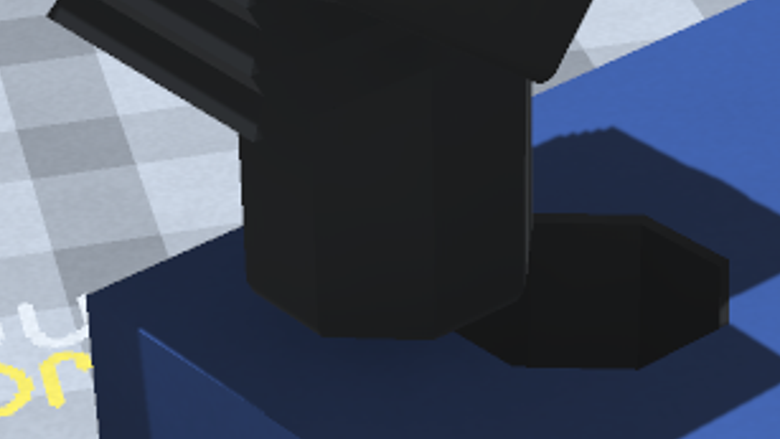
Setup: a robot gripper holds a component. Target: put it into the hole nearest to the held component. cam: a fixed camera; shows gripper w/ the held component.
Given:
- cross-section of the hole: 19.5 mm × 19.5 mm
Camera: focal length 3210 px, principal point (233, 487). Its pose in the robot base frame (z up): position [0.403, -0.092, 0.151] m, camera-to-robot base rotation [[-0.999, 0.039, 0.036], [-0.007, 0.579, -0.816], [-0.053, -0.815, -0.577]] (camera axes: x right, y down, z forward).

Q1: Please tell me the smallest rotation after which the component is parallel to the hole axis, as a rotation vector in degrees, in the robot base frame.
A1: [0, 0, 0]
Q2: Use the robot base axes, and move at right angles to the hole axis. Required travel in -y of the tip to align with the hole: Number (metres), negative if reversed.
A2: -0.0002
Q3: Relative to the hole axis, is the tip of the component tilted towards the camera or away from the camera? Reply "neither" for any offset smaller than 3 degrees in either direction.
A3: neither
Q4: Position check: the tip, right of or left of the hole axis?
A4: Left
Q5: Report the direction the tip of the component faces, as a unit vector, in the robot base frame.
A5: [0.00, -0.01, -1.00]
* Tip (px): (390, 267)
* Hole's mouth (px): (580, 288)
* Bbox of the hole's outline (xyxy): [439, 216, 721, 365]
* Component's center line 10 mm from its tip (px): (387, 143)
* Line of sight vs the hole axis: 58 degrees
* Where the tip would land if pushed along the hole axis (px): (391, 294)
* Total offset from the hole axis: 0.0133 m
